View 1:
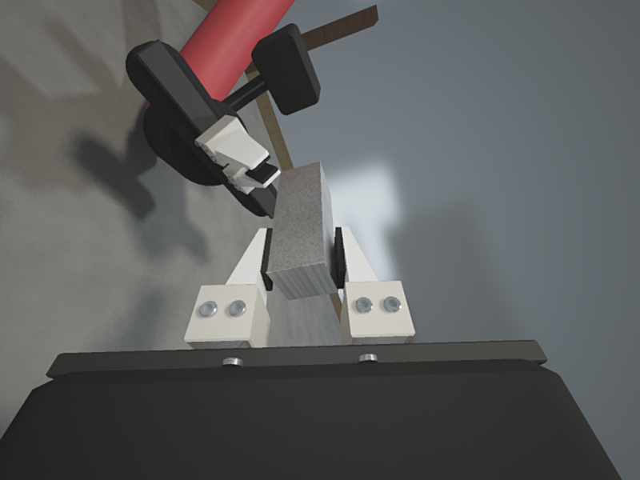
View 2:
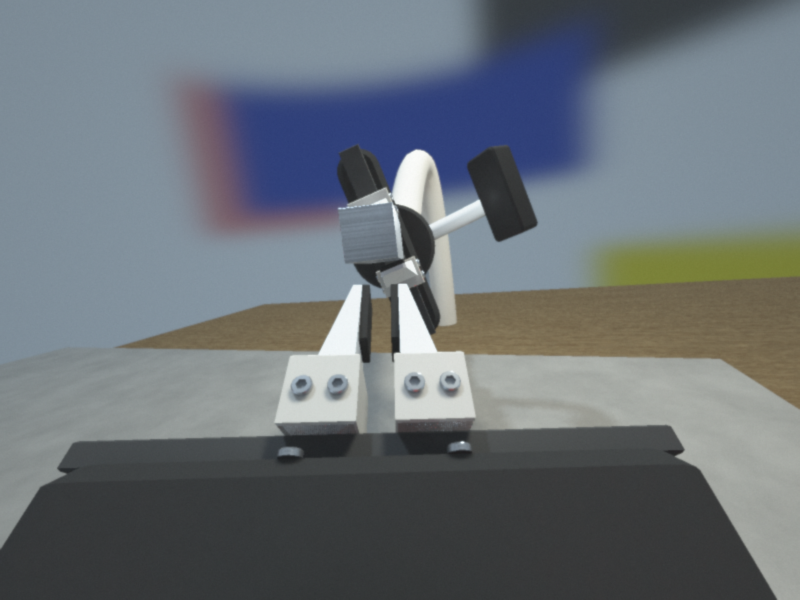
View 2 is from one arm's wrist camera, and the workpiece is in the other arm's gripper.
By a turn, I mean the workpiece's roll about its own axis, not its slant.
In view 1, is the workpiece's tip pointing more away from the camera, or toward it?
Away
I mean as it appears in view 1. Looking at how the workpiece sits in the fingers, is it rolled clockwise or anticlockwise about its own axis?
Anticlockwise
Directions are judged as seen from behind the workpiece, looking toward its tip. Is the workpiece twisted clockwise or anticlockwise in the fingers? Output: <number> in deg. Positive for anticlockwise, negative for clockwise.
16
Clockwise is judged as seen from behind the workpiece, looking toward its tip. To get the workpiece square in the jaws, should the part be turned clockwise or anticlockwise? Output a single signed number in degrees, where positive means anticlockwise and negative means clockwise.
-16
